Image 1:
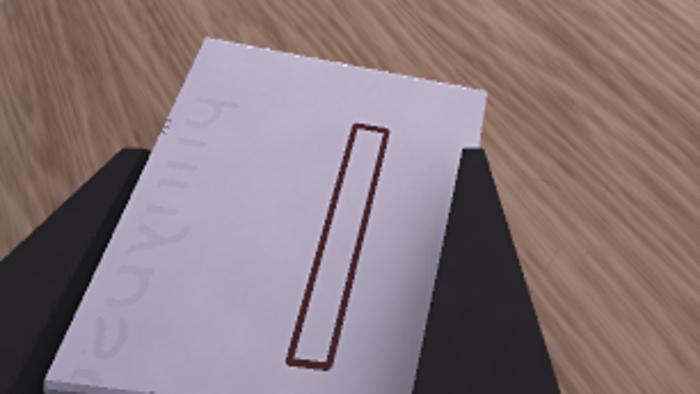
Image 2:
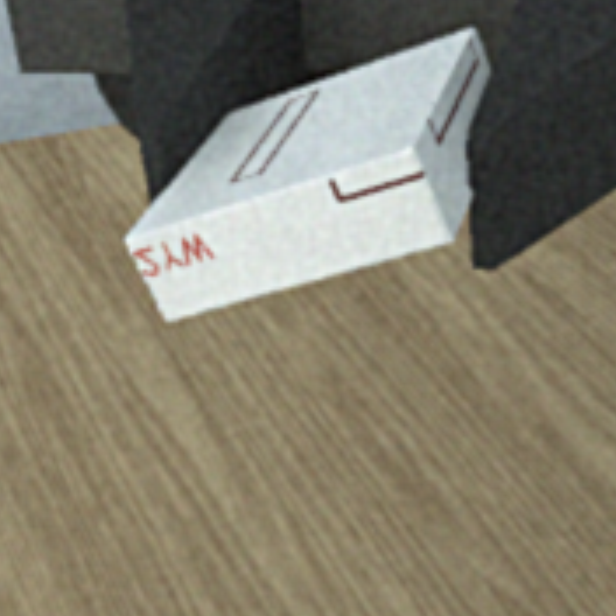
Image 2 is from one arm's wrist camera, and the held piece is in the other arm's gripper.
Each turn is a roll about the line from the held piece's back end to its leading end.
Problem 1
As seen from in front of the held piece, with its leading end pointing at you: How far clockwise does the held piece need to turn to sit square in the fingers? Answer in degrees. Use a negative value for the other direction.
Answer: 19
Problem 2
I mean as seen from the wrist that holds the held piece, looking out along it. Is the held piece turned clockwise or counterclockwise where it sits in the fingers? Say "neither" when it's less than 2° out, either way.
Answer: Clockwise
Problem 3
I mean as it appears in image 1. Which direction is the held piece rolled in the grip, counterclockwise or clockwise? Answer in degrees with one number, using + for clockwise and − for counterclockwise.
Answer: 19
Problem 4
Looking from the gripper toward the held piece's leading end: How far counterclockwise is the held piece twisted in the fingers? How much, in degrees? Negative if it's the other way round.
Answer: -19
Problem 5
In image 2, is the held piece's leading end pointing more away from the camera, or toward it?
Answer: Toward
